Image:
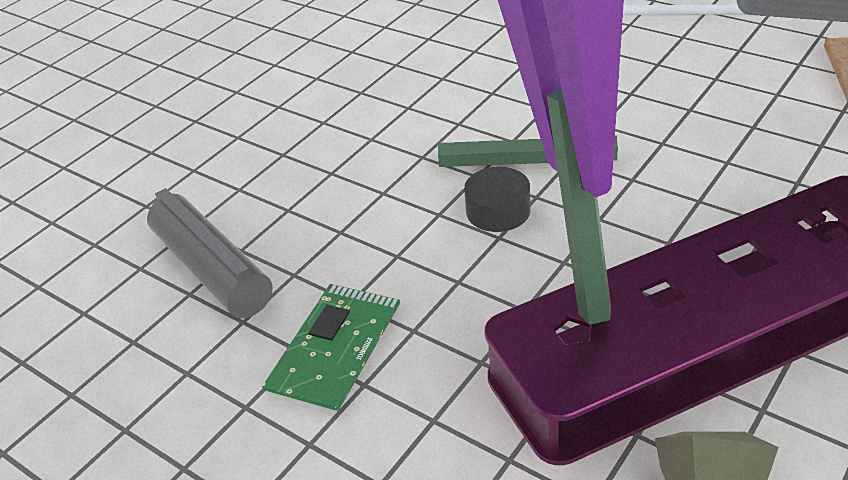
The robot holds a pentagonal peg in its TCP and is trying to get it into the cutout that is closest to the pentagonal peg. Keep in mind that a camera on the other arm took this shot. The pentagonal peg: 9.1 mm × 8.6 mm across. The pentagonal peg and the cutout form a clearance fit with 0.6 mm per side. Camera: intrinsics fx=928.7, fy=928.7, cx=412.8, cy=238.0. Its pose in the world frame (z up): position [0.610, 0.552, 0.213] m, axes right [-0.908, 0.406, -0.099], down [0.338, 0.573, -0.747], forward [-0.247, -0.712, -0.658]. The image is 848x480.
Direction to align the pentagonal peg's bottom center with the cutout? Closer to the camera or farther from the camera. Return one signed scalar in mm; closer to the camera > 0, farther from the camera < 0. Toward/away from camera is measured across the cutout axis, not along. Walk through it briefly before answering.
Bottom at (596, 314), cutout at (573, 330)
Gap along the axis ≈ 3.4 mm
Pushed straight in, it lands at (595, 322)
Its miss has a component of 8.6 px farther from the camera
Scale that way ≈ 2.66 px/mm
Offset = 8.6 / 2.66 = 3.2 mm
Final answer: 3.2

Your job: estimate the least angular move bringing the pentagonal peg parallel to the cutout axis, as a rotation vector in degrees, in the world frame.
[-12, -1, 0]

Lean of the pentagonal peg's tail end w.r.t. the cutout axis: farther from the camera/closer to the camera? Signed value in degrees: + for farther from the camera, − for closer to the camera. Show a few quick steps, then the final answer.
If it were straight, the pentagonal peg would be seen about 44° from end-on
It's seen about 54° from end-on
Its tail end leans 54 - 44 = 10° farther from the camera, so its bottom points closer to the camera
Final answer: 10

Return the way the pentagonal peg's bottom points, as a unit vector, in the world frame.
[-0.02, 0.21, -0.98]

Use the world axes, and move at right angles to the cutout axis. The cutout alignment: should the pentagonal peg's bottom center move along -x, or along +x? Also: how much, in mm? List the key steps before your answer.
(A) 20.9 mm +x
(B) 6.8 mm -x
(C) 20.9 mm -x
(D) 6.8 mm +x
Move right ≈ -6.0 mm, along [-0.84, 0.55, 0.00]
Move farther from the camera ≈ -3.2 mm, along [-0.55, -0.84, 0.00]
x: -6.0 × -0.84 + -3.2 × -0.55 = 6.8 mm
Final answer: D

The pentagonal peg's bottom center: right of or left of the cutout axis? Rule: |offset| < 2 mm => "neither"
right

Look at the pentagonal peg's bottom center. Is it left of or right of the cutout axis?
right

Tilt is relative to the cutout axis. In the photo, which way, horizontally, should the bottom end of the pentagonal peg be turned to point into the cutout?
Left

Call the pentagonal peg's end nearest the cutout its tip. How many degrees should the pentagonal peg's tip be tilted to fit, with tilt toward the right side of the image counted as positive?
-8°

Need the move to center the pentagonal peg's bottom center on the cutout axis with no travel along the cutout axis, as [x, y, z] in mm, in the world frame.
[6.8, -0.6, 0.0]
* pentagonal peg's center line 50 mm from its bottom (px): (574, 151)
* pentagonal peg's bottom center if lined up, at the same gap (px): (573, 321)
